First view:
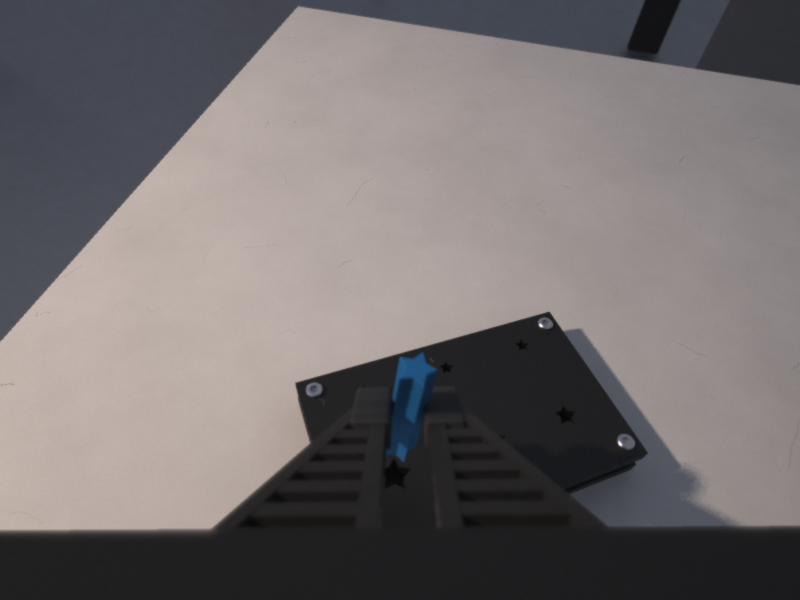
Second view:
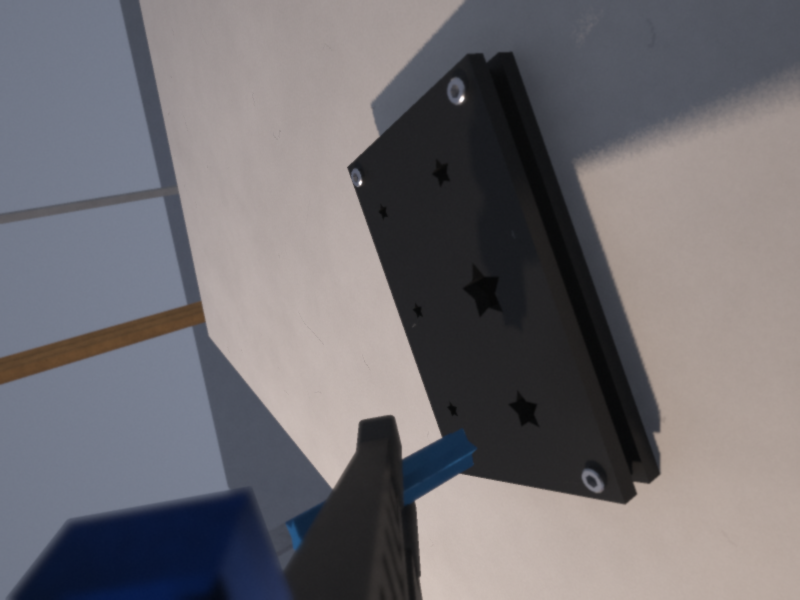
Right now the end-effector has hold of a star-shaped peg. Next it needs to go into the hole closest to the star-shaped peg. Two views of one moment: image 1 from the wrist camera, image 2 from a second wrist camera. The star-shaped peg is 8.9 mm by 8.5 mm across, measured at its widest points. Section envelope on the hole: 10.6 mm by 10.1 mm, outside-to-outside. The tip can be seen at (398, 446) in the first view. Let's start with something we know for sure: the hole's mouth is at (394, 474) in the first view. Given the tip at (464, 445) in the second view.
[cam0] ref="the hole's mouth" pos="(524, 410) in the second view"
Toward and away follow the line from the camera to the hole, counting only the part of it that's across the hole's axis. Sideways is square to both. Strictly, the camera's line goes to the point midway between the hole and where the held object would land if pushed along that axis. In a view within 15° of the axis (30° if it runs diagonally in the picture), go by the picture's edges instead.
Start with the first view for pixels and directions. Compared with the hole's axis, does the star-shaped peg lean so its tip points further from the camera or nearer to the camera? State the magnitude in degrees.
Further, 1°
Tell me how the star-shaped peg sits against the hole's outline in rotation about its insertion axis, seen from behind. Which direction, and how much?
Clockwise, 21 degrees
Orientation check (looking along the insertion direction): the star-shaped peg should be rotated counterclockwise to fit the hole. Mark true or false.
True
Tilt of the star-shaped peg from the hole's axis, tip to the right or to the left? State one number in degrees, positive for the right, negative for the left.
-2
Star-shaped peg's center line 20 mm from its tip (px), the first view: (406, 415)
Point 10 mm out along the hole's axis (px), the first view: (396, 461)
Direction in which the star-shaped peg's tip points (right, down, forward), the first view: [-0.10, 0.62, 0.78]
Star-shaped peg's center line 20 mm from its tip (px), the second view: (395, 485)
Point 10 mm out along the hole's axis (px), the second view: (496, 426)
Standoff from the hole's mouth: 21 mm
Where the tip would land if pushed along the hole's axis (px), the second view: (524, 410)
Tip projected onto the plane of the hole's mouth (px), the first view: (394, 474)
